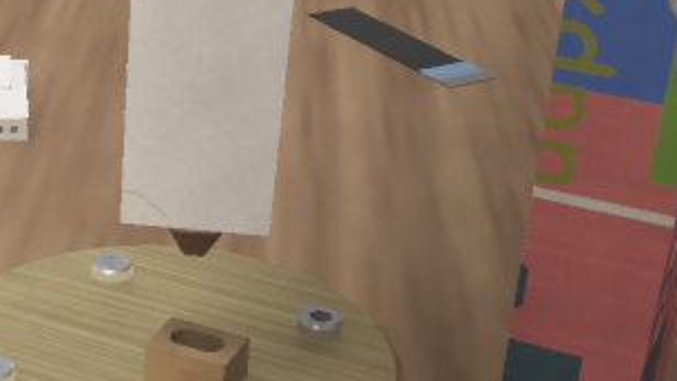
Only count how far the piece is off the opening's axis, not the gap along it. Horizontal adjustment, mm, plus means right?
0.8 mm
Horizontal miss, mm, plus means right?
-0.8 mm
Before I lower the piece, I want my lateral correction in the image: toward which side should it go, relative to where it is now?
The right.
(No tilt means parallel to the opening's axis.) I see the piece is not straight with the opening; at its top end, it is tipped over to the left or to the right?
It is tipped to the right.
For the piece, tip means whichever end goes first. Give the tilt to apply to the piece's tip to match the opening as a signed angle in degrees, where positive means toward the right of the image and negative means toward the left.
+2°
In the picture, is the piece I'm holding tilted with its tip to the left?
Yes
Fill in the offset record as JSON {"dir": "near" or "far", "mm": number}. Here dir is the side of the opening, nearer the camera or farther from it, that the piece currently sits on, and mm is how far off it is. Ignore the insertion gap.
{"dir": "far", "mm": 1.1}
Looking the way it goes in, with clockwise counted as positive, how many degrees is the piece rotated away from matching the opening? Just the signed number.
-22
